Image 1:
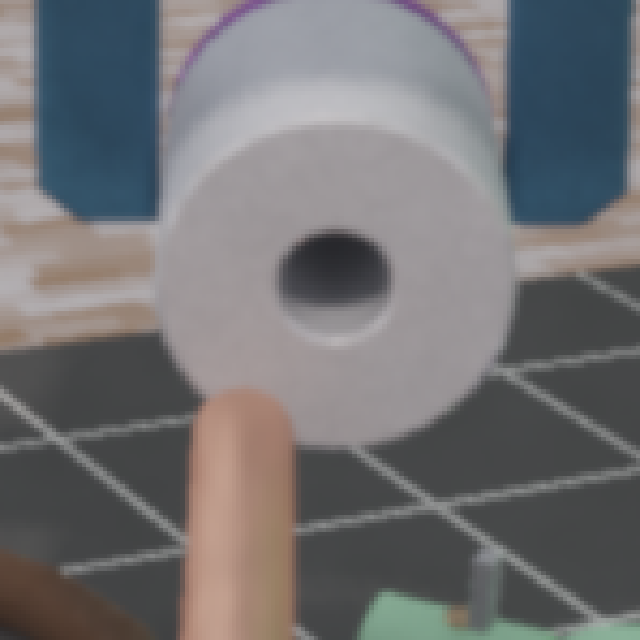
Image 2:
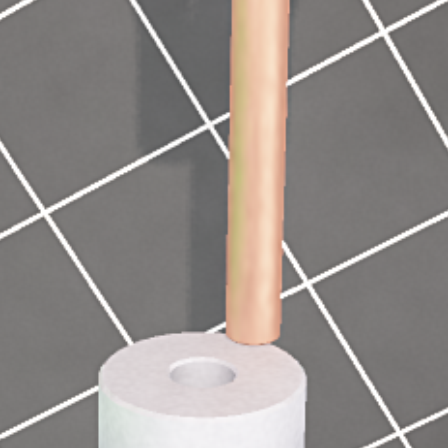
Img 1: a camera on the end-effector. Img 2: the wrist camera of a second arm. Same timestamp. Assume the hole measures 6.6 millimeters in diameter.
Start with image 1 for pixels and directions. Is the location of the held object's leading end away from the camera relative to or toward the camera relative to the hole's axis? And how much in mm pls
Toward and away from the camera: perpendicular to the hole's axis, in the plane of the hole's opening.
Away, 9.0 mm

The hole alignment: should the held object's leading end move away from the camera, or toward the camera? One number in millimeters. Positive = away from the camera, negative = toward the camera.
-9.0
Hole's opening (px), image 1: [335, 287]
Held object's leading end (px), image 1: [243, 431]
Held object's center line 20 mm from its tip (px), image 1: [238, 609]
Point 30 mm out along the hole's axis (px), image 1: [343, 549]
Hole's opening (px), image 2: [202, 372]
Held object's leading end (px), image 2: [252, 335]
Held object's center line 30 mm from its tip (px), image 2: [259, 59]
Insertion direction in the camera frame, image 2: [-0.02, 0.97, 0.22]
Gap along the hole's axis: 0.1 mm
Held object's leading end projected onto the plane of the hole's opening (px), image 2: [252, 336]
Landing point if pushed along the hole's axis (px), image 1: [243, 429]

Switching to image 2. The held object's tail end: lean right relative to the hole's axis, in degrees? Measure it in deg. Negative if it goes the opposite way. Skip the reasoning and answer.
0
